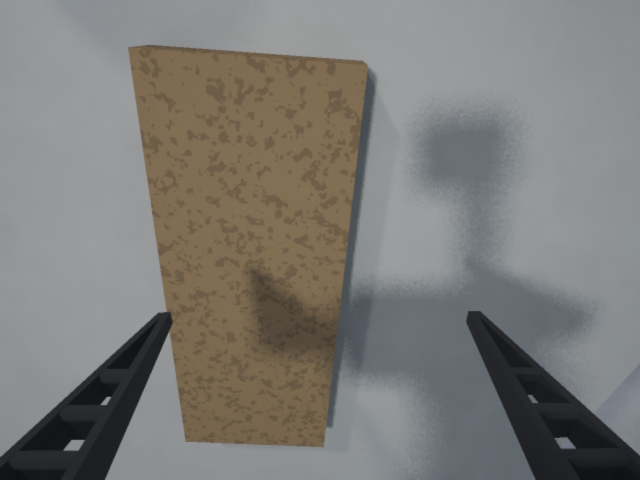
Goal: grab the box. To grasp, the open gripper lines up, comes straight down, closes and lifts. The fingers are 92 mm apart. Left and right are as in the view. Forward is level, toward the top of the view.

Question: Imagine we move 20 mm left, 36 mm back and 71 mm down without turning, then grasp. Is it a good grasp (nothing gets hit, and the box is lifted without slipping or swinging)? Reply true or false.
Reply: false
